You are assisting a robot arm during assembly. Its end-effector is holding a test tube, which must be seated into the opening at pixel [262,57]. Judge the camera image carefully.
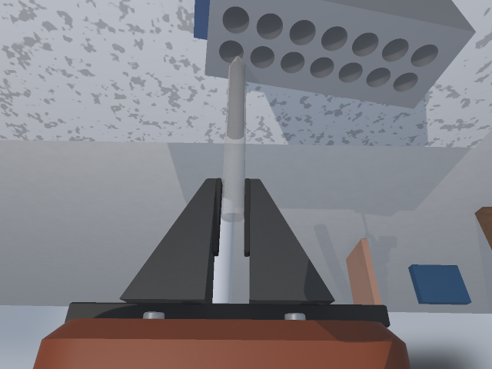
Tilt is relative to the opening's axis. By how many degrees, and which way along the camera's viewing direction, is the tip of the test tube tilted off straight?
5.3° toward the camera
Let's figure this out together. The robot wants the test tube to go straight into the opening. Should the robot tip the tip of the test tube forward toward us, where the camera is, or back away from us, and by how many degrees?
Back away from us, 5.3 degrees.
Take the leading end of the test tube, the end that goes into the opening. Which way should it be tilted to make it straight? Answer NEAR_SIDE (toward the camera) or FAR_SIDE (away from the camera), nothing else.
FAR_SIDE
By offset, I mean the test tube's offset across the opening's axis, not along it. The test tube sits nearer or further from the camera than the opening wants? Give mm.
Nearer, 1 mm.
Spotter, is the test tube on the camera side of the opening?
Yes
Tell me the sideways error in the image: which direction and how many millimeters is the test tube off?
Left, 12 mm
